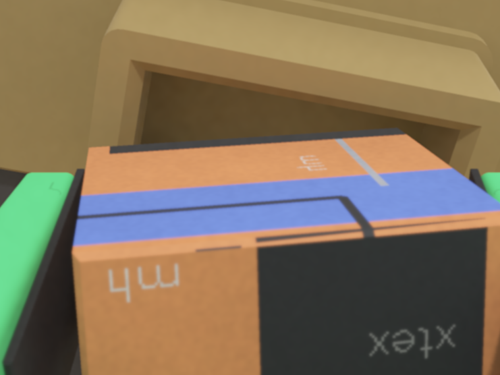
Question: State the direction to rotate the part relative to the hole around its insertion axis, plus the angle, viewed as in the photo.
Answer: clockwise, 12°
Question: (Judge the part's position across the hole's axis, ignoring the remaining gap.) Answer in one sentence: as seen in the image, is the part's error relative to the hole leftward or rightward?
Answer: Its error is leftward.
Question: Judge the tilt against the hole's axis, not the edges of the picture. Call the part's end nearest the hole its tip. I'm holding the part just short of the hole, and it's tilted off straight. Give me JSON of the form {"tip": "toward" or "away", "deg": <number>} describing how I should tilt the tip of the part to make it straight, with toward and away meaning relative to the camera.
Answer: {"tip": "toward", "deg": 13}
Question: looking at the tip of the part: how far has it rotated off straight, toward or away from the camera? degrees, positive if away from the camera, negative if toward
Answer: +13°
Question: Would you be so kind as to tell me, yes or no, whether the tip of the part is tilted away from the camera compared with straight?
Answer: Yes
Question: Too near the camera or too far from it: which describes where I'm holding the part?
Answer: Too near the camera.
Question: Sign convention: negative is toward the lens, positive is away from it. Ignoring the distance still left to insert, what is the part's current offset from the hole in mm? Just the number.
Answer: -3.0
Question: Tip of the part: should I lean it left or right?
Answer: Right.
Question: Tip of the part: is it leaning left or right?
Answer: Left.
